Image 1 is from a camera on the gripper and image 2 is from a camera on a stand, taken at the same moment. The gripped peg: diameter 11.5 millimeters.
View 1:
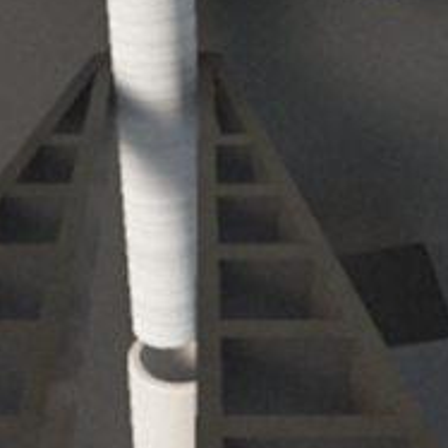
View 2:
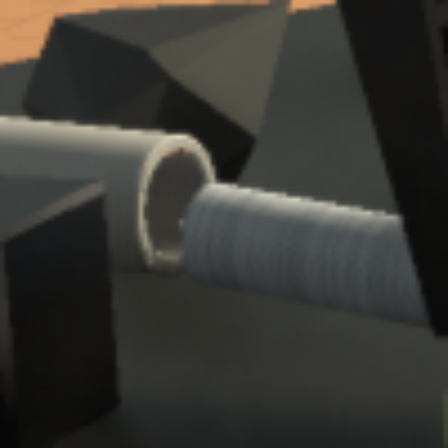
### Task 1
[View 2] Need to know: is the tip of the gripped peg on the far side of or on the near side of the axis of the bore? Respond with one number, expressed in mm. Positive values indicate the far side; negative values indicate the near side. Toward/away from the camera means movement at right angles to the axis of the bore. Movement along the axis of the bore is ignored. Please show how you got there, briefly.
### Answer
View 2: tip at [205, 233], bore at [178, 205]
View 1: tip at [171, 327], bore at [180, 354]
Let g be the gap along the axis, d the offset away from view 2's camera, and s the offset downward in view 2
s ≈ 2.7 mm
In view 2 it looks 3.5 mm out along the axis: 0.8 g + 0.6 d = 3.5
In view 1 it looks -1.2 mm across the axis (right is positive): -0.95 d + 0.32 s = -1.2
Solving: g = 2.7 mm, d = 2.2 mm
Answer: 2.2
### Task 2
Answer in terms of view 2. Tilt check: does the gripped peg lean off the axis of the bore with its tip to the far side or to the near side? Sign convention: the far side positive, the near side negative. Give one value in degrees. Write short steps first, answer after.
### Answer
Tip at [205, 233]
20 mm back along its center line: [349, 260]
If it were straight, that would be at [347, 249]
The difference has a component of 3.9 px to the far side
At about 5.06 px/mm, that's 3.9 / 5.06 = 0.8 mm
Its back end leans asin(0.8 / 20) = 2° that way, so its tip points to the near side
Answer: -2
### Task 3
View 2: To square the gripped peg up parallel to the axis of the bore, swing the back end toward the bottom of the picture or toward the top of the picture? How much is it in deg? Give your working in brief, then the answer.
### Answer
Tip at [205, 233]
20 mm back along its center line: [349, 260]
If it were straight, that would be at [347, 249]
The difference has a component of 11.1 px toward the bottom of the picture
At about 9.04 px/mm, that's 11.1 / 9.04 = 1.2 mm
Its back end leans asin(1.2 / 20) = 3° that way, so its tip points toward the top of the picture
Answer: 3° up
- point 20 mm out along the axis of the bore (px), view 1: [176, 246]
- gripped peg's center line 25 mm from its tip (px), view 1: [162, 184]
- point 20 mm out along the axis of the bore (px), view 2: [319, 221]
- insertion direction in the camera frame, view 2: [-0.82, -0.21, 0.53]
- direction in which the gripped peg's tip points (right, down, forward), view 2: [-0.83, -0.26, 0.49]
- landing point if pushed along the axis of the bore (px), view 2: [187, 230]
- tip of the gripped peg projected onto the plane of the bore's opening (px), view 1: [172, 340]
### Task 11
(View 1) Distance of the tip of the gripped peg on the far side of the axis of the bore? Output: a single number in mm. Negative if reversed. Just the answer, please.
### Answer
3.3
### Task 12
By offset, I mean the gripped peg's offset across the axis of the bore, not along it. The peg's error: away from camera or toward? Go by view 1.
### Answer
Away from the camera.
